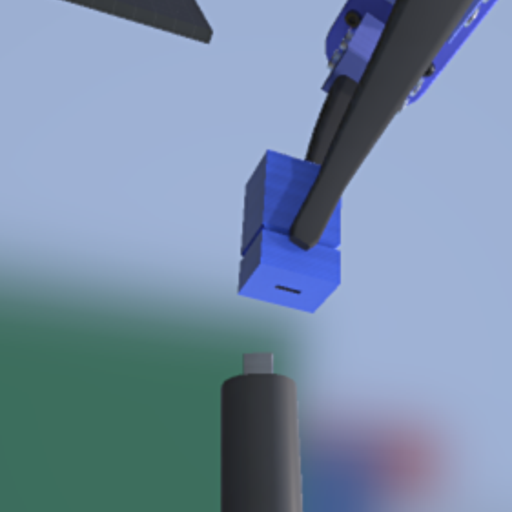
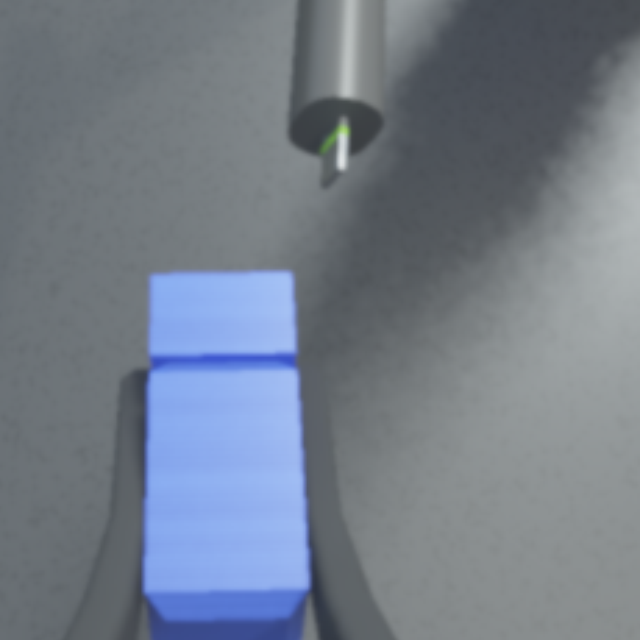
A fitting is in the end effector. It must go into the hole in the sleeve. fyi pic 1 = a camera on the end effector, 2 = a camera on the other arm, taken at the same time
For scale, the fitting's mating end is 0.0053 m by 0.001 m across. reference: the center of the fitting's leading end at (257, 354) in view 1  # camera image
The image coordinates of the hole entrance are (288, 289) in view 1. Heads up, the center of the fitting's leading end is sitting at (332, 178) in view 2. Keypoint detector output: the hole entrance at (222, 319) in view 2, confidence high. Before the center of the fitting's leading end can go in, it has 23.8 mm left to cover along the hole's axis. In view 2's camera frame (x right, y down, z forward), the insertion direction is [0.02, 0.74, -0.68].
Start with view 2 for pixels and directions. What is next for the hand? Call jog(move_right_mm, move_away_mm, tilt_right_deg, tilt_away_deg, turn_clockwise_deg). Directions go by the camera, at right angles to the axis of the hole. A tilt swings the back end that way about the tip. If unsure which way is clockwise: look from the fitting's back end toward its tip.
jog(-12.7, -11.4, -6, 1, 22)
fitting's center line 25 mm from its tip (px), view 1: (260, 483)
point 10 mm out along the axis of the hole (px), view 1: (286, 332)
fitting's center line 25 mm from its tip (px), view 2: (340, 15)
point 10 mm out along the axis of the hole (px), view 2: (220, 232)
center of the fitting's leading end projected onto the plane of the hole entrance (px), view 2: (348, 367)
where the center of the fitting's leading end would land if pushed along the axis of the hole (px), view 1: (264, 242)

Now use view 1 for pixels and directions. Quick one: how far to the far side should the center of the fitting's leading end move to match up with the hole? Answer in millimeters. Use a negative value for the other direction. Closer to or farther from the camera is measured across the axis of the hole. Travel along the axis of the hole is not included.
+16.2

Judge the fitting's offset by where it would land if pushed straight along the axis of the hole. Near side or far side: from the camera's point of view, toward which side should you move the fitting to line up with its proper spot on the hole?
Far side
